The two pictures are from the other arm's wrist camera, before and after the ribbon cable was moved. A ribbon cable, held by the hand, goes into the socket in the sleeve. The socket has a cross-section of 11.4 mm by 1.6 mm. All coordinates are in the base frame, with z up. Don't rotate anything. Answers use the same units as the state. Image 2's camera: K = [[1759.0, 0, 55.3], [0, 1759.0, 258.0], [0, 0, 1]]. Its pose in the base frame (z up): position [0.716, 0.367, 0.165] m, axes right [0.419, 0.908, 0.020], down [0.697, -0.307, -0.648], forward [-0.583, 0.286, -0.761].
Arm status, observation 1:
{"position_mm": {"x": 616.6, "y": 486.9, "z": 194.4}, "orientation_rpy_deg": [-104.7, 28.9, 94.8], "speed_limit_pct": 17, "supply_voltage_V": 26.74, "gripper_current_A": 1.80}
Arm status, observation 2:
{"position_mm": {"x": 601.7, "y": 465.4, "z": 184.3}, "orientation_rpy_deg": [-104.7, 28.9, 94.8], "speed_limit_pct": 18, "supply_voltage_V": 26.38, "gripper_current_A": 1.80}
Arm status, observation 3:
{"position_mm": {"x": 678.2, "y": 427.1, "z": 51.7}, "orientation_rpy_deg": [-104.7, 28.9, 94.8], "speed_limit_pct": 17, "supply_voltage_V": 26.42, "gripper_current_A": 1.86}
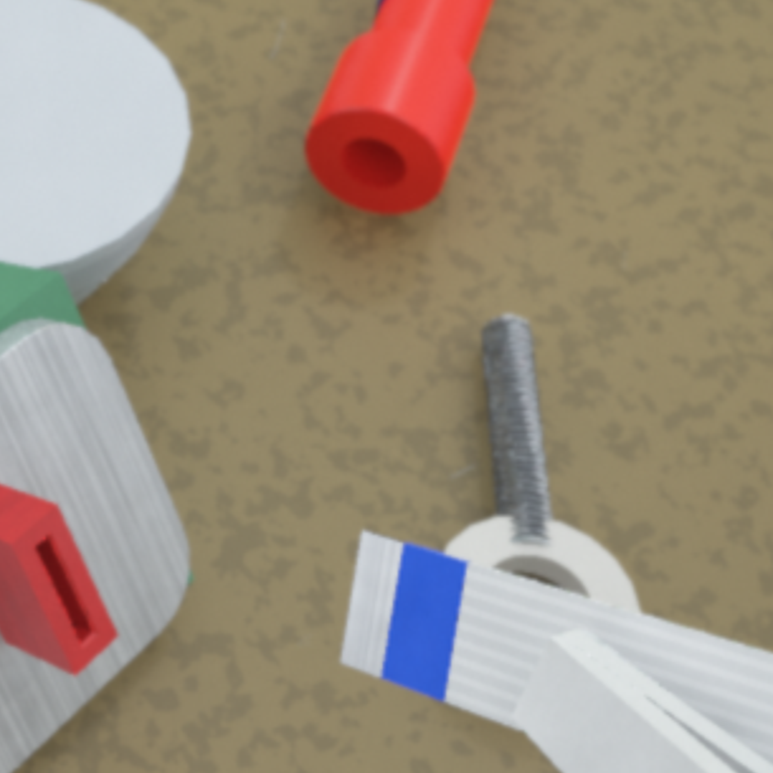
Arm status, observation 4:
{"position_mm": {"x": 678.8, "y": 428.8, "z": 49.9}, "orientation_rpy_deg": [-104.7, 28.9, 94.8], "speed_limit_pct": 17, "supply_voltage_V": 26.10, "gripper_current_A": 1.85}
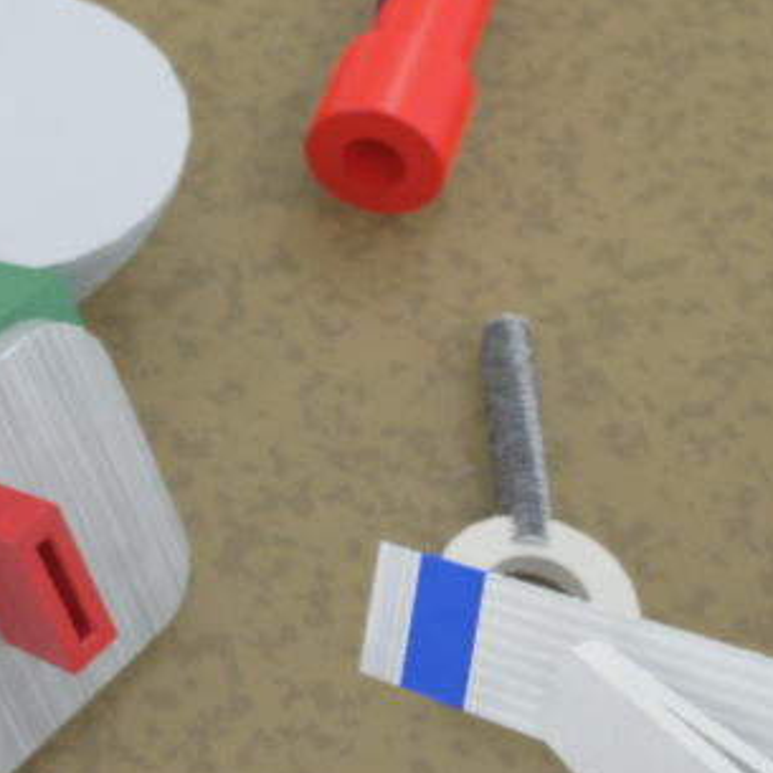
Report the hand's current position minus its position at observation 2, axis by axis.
{"x": 77.1, "y": -36.6, "z": -134.4}

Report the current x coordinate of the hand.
678.8 mm

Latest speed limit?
17%
